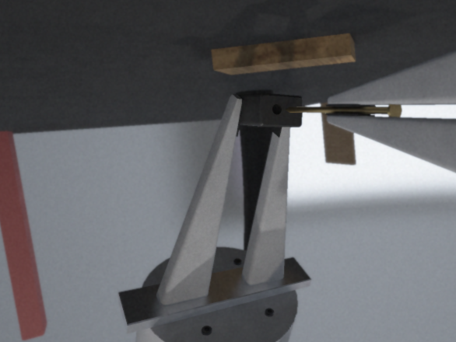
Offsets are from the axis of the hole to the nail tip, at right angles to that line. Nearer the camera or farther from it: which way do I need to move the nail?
Nearer the camera.
